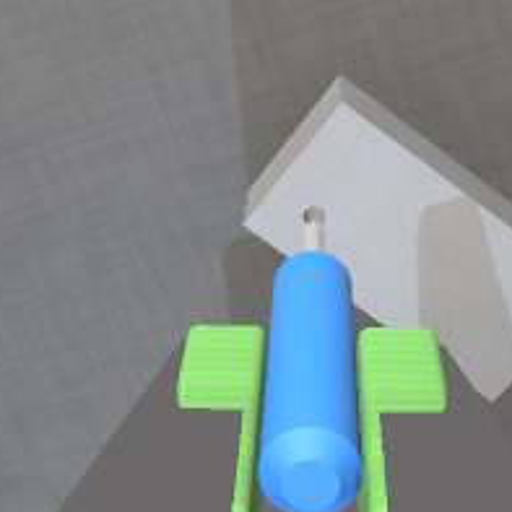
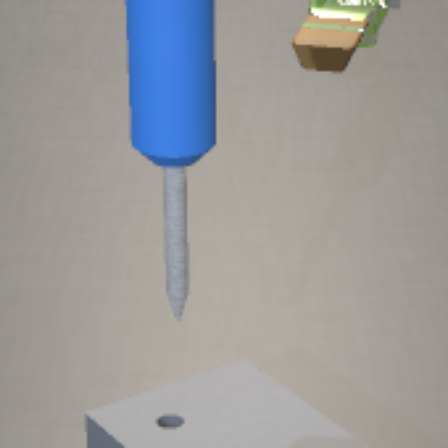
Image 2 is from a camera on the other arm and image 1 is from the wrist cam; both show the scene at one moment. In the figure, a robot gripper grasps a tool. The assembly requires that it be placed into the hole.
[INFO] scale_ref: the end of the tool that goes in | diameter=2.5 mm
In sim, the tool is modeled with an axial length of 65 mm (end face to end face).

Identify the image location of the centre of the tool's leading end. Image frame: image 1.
(313, 221)
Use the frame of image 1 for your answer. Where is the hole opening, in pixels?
(314, 216)
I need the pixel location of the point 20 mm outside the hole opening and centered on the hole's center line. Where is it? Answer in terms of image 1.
(313, 271)
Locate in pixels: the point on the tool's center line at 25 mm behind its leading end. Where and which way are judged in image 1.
(312, 298)
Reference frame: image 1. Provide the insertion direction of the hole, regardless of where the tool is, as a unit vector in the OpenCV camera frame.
[0.03, -0.36, 0.93]
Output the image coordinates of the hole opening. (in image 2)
(170, 421)
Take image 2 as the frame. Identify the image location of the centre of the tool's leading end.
(178, 321)
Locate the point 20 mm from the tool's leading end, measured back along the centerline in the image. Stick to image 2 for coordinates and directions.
(174, 157)
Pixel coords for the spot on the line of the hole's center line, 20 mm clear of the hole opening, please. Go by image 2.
(166, 266)
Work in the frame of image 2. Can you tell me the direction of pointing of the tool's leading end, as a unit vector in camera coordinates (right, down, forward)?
[-0.03, 0.86, 0.51]
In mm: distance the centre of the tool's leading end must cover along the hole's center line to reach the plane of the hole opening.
11 mm
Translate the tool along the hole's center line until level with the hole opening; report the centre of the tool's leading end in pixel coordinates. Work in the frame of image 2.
(180, 406)
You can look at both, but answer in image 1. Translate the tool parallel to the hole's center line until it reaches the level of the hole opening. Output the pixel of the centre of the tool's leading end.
(313, 193)
